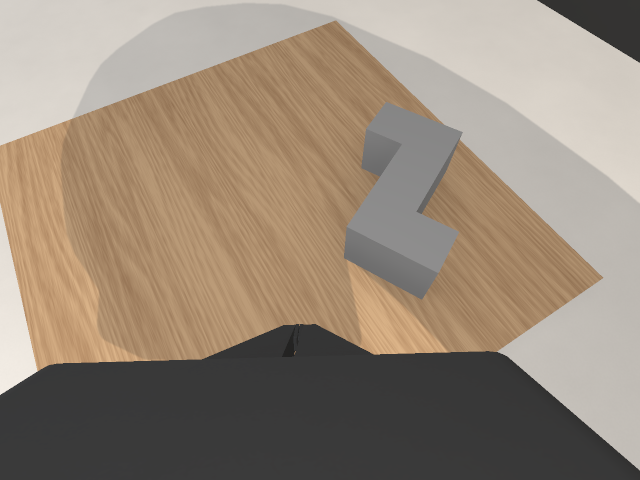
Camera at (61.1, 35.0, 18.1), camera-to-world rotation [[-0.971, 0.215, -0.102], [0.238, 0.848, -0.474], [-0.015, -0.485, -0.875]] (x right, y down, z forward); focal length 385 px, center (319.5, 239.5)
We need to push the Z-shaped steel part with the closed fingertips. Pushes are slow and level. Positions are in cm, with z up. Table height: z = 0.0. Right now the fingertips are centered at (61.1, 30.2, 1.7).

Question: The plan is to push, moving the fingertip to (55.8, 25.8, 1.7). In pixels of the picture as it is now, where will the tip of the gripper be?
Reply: (384, 219)

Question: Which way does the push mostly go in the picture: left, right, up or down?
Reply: up

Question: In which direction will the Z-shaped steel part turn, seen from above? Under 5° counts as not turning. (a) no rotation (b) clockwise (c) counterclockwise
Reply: a

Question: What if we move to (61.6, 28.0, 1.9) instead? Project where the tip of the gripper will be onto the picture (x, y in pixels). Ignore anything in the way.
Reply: (277, 283)
